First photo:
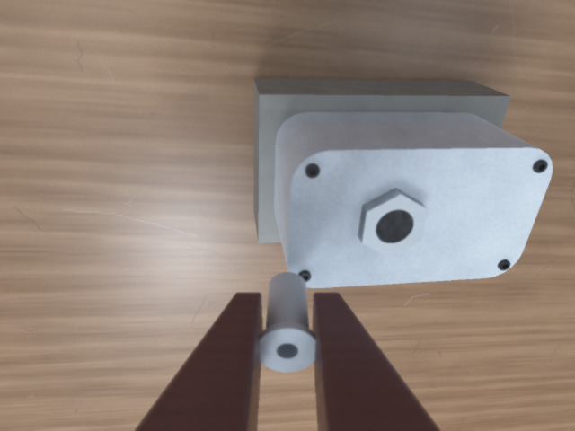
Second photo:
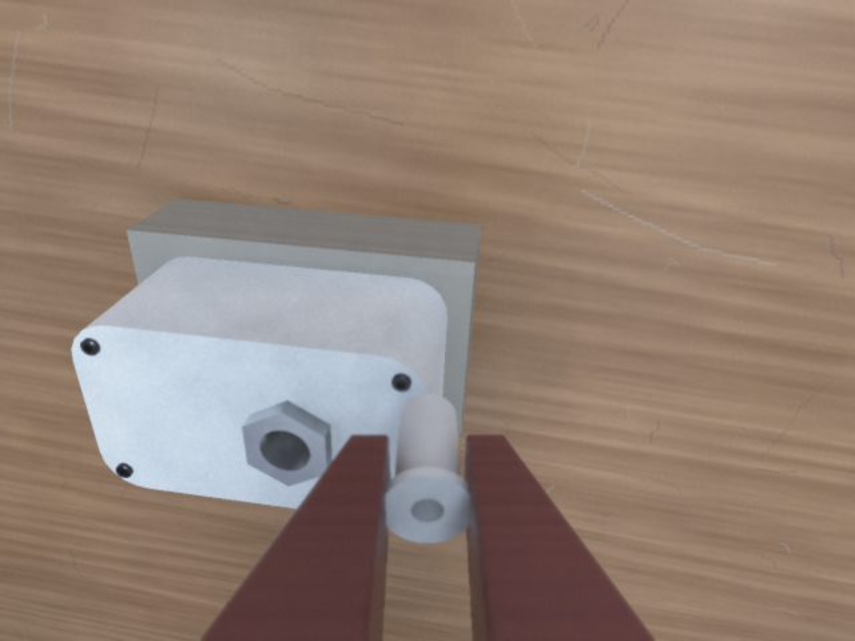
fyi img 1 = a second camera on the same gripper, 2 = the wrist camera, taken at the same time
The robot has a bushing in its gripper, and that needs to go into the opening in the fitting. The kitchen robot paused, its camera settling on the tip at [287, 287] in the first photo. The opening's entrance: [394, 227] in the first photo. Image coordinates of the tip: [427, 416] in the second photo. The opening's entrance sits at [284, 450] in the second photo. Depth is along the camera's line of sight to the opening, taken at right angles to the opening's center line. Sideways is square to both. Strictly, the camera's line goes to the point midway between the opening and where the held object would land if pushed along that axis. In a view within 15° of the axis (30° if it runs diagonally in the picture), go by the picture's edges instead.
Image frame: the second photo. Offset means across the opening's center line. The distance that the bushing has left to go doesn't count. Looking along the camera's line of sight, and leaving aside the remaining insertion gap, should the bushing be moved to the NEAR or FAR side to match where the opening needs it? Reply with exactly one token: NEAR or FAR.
FAR

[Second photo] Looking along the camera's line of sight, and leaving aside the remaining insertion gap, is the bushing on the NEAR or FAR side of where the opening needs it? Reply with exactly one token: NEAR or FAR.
NEAR

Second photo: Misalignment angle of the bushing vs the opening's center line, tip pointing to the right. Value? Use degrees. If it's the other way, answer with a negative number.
-8

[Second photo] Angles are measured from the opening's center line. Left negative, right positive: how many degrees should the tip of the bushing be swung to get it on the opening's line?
8°
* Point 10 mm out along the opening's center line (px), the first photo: [408, 246]
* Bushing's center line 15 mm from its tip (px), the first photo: [287, 325]
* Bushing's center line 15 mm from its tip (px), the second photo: [427, 472]
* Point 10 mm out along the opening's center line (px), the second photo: [268, 484]
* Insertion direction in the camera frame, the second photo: [0.14, -0.49, 0.86]
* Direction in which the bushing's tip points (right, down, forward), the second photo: [0.00, -0.49, 0.87]
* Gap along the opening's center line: 3.5 mm
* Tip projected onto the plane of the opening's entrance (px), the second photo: [430, 405]
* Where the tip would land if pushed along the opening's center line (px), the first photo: [285, 279]
